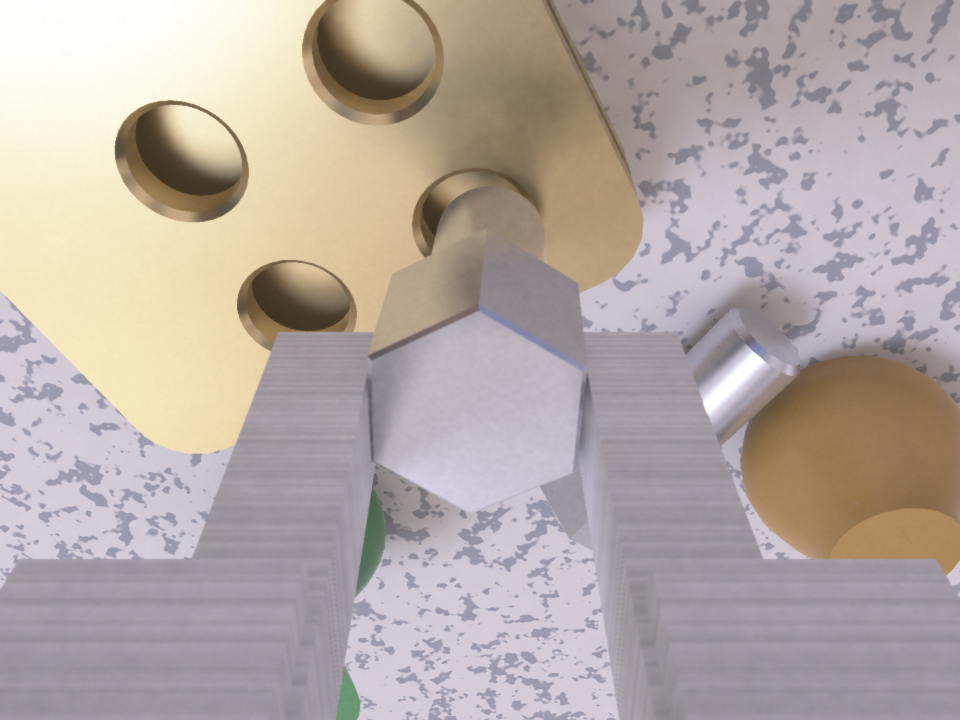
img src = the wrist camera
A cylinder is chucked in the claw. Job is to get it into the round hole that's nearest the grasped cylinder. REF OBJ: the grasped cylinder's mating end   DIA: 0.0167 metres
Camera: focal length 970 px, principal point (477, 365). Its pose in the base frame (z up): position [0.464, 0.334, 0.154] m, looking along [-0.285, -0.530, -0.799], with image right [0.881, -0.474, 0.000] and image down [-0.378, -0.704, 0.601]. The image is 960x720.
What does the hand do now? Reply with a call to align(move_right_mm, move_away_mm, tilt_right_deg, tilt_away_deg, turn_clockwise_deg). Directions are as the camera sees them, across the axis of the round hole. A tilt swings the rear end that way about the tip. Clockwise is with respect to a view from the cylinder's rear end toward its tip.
align(-2.4, -0.2, 3, 8, 0)
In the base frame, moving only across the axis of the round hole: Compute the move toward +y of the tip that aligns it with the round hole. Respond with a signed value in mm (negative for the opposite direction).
1
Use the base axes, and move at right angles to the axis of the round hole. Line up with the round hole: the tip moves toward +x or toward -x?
-x
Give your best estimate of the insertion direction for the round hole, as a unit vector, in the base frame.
[0.00, 0.00, -1.00]
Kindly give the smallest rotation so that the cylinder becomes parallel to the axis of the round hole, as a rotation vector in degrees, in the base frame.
[8, -1, 0]
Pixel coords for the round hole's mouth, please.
(475, 226)
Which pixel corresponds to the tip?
(491, 235)
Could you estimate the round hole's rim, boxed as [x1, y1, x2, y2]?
[420, 175, 530, 273]
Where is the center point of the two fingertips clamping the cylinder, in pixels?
(477, 378)
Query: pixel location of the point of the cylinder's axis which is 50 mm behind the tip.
(476, 403)
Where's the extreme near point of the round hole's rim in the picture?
(474, 175)
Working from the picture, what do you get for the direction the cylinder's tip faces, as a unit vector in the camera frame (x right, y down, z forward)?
[0.05, -0.49, 0.87]
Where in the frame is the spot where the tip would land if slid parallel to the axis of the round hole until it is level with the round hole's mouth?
(490, 227)
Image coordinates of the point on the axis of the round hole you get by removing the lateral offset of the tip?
(475, 234)
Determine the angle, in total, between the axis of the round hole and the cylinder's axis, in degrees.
8.3°
